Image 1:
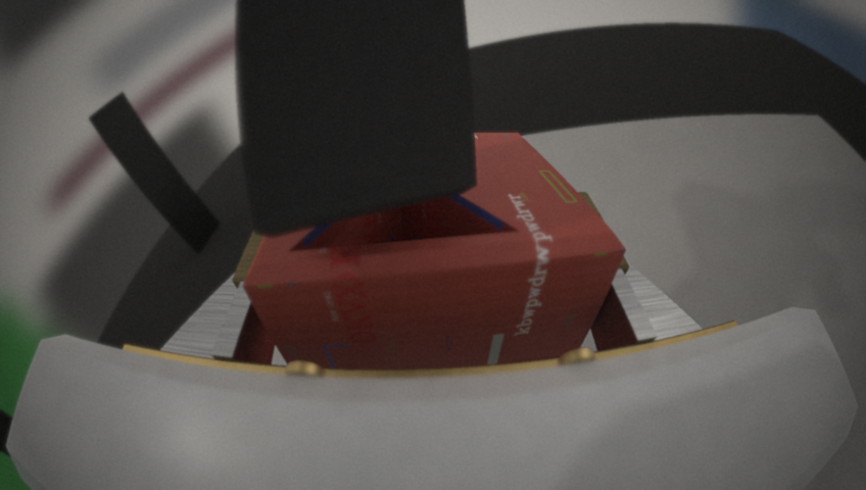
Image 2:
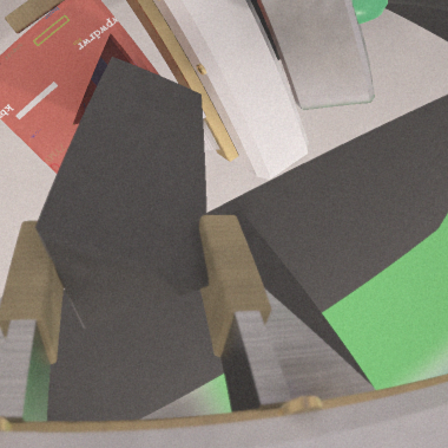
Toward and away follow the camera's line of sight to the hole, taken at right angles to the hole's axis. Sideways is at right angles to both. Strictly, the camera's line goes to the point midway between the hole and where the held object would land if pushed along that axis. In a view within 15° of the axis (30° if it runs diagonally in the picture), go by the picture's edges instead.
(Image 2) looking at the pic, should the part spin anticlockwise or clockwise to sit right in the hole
clockwise

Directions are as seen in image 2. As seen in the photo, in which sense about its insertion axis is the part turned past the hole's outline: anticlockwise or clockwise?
anticlockwise

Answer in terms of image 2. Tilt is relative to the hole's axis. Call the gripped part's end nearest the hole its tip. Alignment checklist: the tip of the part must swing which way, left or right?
left

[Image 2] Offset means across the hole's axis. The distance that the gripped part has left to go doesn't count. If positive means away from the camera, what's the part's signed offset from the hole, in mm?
+6.9 mm

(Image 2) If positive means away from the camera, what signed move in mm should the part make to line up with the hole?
-6.9 mm

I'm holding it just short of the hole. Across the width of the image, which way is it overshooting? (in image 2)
To the right.

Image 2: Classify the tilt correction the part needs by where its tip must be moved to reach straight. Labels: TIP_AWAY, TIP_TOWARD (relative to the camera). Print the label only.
TIP_AWAY

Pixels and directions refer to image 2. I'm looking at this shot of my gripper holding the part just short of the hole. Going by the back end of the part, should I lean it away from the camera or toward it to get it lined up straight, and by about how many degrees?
Toward the camera, 1.6°

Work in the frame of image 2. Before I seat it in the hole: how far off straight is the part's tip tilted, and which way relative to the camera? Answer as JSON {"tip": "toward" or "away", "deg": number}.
{"tip": "toward", "deg": 1.6}
